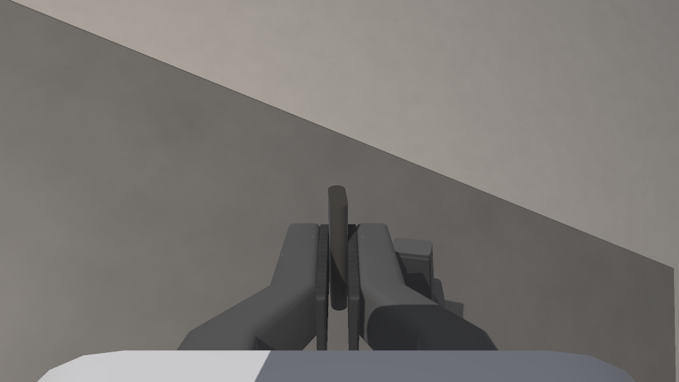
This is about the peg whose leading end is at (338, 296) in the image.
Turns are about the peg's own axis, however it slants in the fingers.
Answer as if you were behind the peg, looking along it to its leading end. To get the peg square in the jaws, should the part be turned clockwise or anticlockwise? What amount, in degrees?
Clockwise, 4 degrees
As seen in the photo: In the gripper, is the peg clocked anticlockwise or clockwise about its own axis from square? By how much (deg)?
Anticlockwise, 4 degrees
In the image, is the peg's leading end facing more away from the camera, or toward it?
Away
